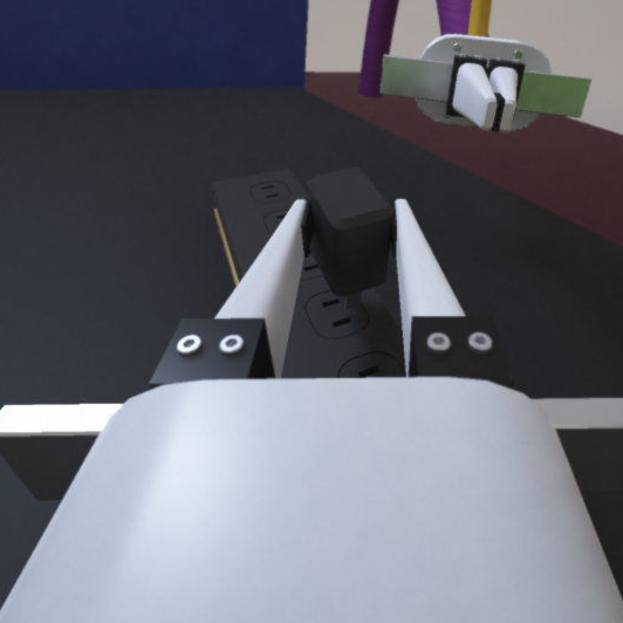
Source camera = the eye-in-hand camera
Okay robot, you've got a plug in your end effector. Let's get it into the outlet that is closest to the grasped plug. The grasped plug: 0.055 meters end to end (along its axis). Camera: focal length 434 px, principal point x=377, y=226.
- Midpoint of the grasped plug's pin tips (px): x=346, y=295
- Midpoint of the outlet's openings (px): x=336, y=312
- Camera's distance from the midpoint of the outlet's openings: 18.5 cm
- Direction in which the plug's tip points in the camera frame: [-0.06, 0.75, 0.66]
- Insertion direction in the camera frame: [0.00, 0.85, 0.53]
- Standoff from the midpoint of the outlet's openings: 5 mm
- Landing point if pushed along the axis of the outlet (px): x=347, y=304

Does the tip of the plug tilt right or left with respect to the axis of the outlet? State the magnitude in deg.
Left, 3°

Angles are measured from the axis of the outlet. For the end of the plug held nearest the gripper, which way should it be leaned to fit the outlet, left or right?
left

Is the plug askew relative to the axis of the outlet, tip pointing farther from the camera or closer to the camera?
Farther

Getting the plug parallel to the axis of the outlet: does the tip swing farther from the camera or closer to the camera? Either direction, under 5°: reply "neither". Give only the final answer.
Closer

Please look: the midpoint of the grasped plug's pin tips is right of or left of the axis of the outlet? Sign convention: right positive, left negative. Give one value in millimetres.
+5

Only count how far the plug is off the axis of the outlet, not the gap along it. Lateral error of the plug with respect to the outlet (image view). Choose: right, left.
Right

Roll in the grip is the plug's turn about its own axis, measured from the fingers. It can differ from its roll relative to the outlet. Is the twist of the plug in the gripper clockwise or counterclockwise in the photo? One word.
counterclockwise

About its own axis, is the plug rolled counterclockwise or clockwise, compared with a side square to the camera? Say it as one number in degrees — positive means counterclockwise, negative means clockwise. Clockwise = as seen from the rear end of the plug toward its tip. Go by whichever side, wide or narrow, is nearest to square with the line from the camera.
+24

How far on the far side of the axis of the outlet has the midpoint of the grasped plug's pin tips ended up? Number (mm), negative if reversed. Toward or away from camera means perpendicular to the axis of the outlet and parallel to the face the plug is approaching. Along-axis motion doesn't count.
+4

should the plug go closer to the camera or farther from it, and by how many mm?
closer to the camera, 4 mm
